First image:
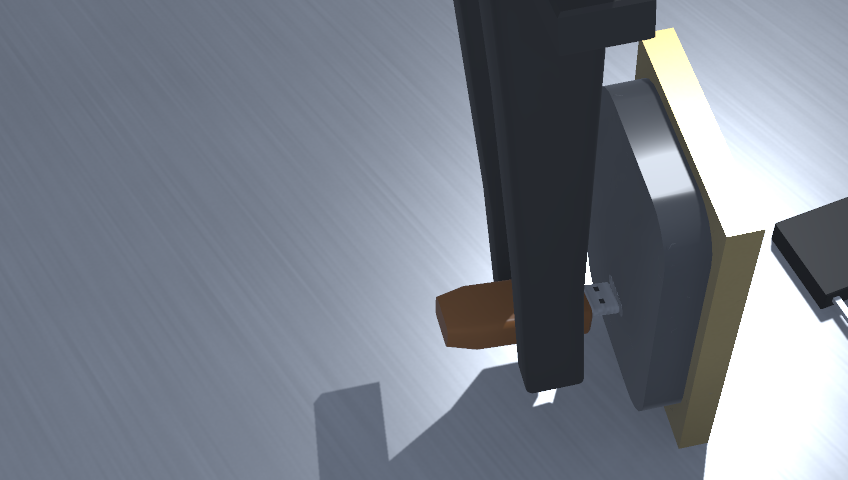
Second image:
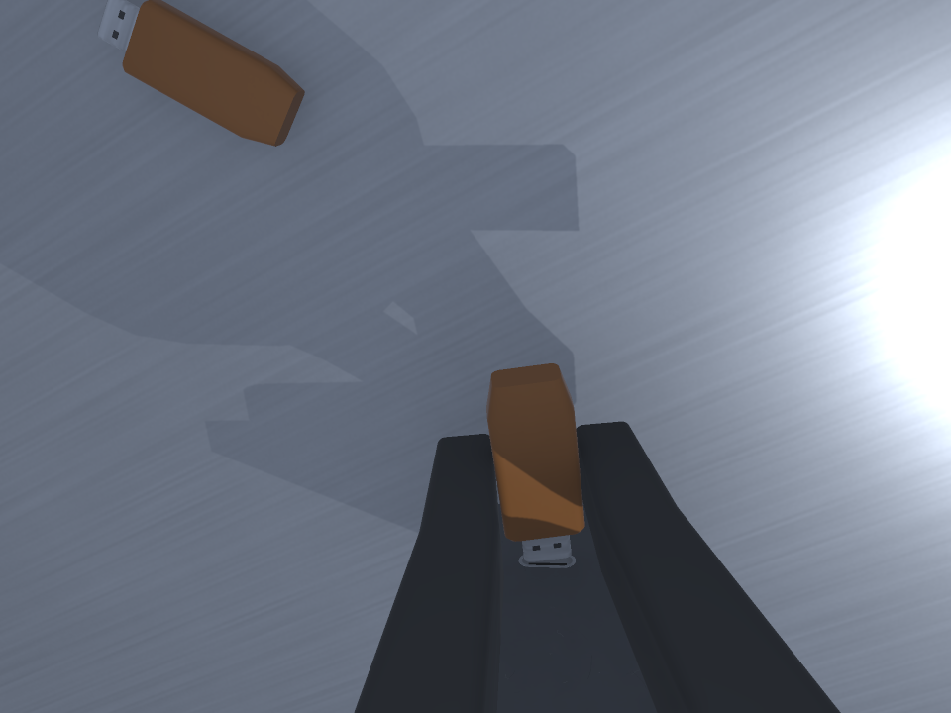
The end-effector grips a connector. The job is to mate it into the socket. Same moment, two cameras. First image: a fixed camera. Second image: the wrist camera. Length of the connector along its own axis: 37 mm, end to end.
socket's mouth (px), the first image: [615, 295]
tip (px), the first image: [613, 297]
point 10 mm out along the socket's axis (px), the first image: [569, 304]
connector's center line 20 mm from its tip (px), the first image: [521, 310]
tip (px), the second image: [547, 556]
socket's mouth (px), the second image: [547, 560]
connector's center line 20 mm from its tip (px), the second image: [536, 464]
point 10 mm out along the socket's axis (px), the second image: [543, 511]
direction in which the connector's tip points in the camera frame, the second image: [0.13, 0.87, 0.47]
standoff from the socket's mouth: 0.4 mm
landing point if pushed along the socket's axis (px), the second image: [547, 558]
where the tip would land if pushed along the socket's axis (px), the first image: [615, 296]

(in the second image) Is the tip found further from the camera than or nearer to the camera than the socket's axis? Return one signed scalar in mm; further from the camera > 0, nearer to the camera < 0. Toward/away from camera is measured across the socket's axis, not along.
+0.6

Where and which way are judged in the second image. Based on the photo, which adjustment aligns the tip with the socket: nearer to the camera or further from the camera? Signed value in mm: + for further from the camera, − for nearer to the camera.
-0.6

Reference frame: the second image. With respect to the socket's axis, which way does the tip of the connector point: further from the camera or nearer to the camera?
further

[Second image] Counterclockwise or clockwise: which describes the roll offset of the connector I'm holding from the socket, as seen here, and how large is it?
Counterclockwise, 11°.

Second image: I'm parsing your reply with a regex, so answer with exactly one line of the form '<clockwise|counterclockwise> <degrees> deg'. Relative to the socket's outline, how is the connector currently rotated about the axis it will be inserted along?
counterclockwise 11 deg

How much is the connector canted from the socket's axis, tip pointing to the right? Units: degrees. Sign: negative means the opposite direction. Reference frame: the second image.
+2

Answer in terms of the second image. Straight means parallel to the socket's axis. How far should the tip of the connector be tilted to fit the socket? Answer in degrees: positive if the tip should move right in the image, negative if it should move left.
-2°

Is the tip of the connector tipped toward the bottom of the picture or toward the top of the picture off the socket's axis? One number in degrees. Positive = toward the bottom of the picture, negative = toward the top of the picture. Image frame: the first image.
+3

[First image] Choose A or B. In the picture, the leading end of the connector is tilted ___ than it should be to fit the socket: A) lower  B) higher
A
